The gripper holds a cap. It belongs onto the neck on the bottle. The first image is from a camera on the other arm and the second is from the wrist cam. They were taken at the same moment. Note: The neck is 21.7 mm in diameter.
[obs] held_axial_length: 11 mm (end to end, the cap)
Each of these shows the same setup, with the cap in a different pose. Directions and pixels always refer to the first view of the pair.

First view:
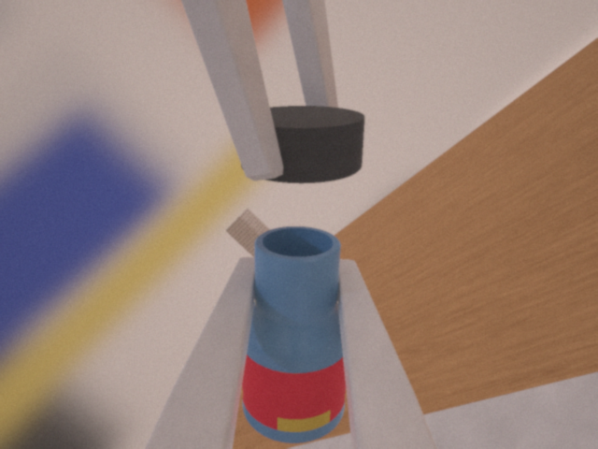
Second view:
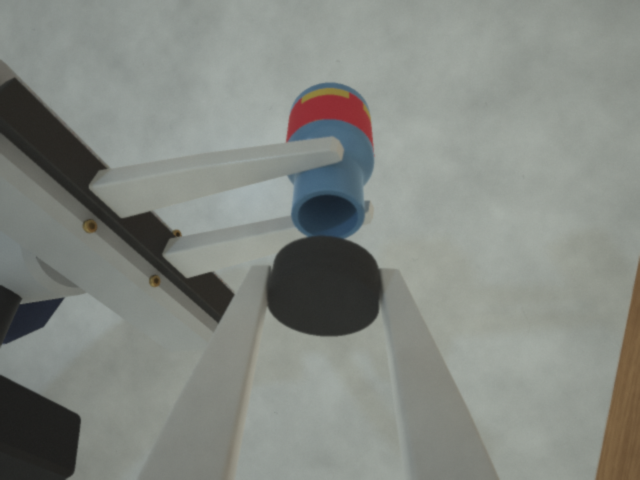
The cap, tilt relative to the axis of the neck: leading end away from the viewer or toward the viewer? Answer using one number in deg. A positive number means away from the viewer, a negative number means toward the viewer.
3
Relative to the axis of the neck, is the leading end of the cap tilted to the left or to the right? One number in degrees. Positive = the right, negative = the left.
2
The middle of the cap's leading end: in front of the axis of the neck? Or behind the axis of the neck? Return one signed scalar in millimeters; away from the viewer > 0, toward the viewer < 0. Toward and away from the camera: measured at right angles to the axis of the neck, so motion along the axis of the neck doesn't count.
0
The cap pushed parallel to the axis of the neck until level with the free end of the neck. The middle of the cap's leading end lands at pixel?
(299, 242)
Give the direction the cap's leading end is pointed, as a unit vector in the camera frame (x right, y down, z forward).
[0.00, 0.91, 0.41]

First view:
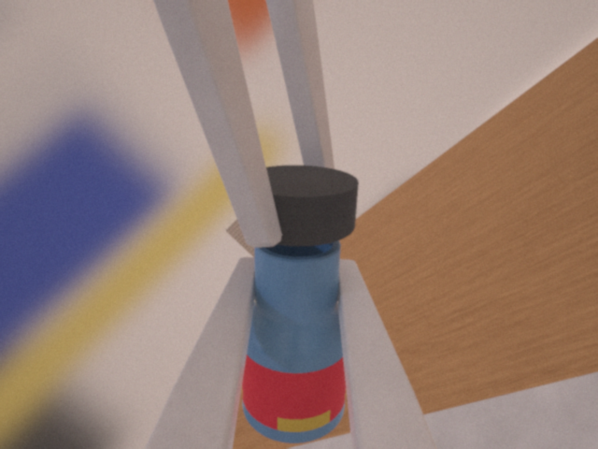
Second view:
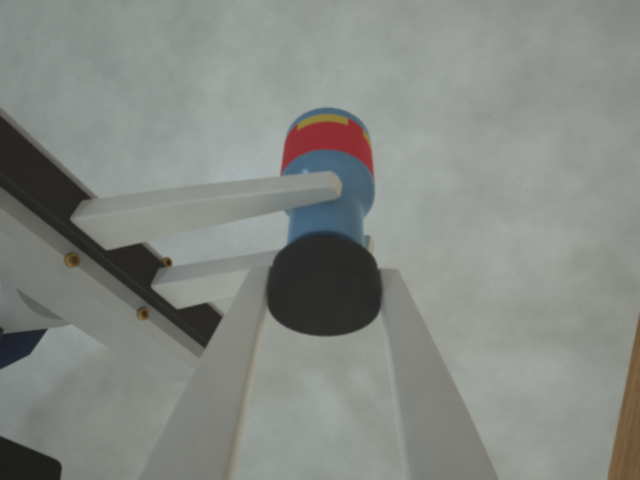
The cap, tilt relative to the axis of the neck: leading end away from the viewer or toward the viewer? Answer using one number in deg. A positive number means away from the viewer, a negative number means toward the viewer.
0
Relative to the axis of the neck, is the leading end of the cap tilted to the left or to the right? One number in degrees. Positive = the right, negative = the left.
0
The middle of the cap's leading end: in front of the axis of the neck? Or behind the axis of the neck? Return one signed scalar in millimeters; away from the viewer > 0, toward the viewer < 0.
0
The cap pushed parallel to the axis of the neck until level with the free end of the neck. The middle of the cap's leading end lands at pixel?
(297, 241)
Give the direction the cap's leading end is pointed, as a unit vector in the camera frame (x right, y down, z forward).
[-0.02, 0.93, 0.37]

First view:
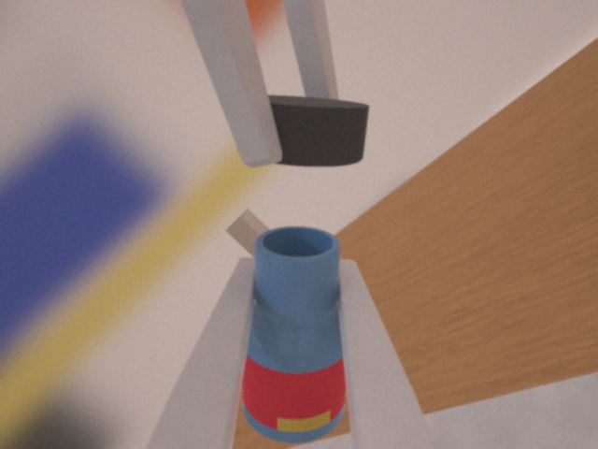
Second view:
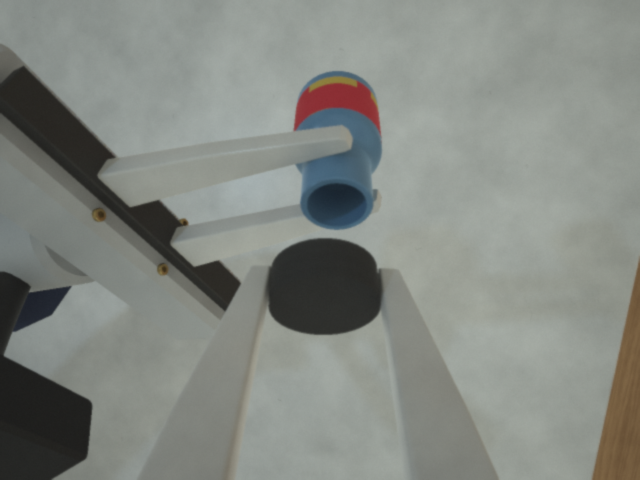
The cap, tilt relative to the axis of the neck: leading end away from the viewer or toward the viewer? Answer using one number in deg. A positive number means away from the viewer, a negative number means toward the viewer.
-1
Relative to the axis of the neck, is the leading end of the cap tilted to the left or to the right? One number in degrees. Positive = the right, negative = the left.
-2
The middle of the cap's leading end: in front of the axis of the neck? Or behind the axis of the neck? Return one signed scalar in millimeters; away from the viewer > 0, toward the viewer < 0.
-4
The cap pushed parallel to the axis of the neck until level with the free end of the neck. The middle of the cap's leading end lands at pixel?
(297, 247)
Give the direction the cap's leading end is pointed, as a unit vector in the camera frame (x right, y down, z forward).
[-0.06, 0.94, 0.34]

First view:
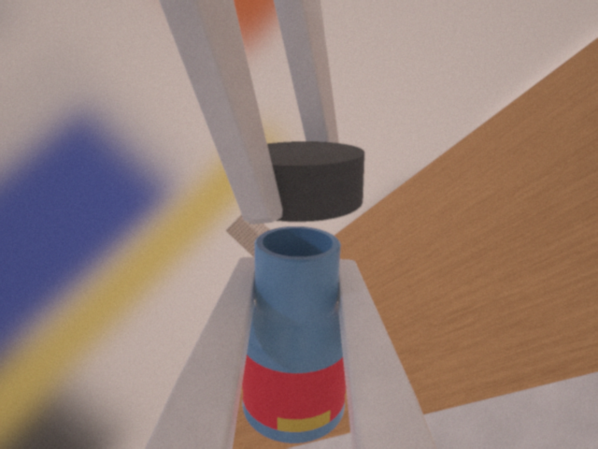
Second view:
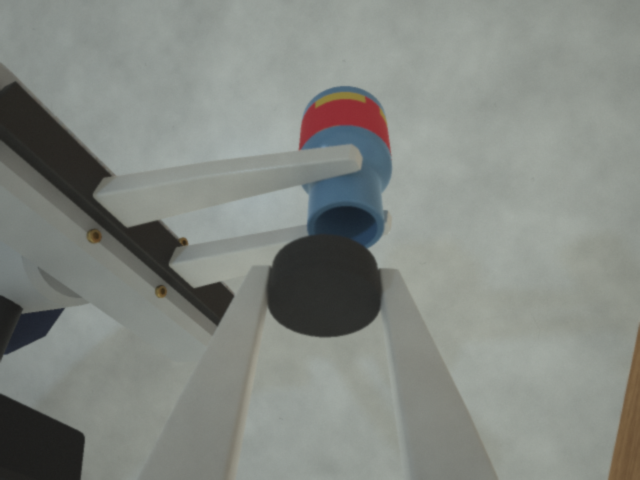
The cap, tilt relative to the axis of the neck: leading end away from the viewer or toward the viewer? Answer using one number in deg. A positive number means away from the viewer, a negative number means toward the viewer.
-1
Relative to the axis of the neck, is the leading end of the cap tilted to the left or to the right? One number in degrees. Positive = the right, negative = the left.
2
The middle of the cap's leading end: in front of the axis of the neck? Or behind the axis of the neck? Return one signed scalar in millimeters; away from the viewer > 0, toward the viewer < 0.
-6
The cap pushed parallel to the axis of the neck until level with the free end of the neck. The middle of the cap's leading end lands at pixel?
(299, 252)
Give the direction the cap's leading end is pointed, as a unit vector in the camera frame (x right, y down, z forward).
[0.02, 0.94, 0.35]

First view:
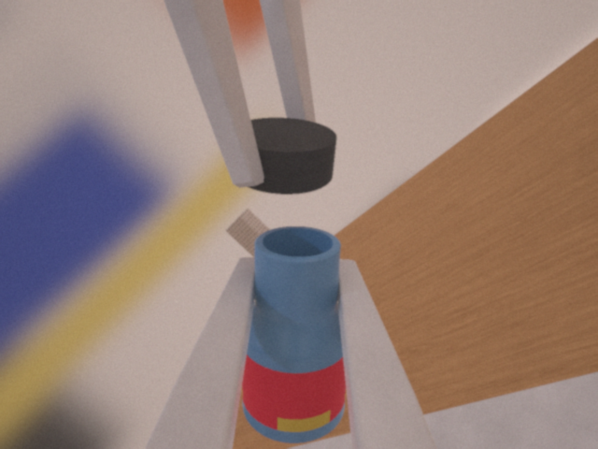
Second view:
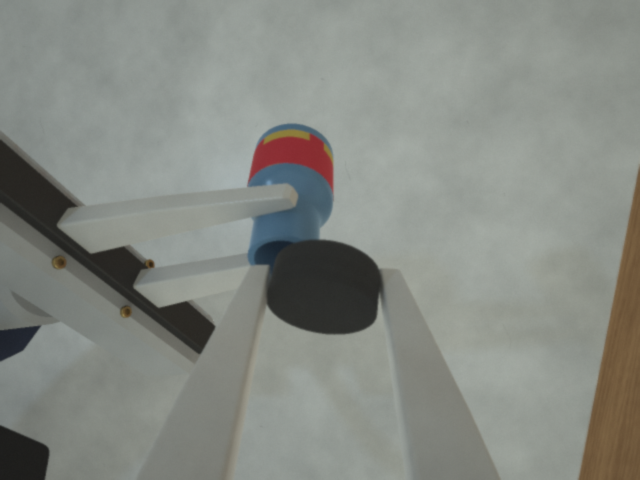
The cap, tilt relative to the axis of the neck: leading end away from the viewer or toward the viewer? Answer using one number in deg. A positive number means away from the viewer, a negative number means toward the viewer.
9
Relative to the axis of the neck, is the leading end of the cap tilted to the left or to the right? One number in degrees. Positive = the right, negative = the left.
-2
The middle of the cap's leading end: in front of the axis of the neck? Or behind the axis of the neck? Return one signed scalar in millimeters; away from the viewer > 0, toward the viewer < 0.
17
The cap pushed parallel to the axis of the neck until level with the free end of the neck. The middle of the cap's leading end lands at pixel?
(282, 217)
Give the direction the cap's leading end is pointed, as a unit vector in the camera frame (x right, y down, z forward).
[-0.06, 0.86, 0.50]
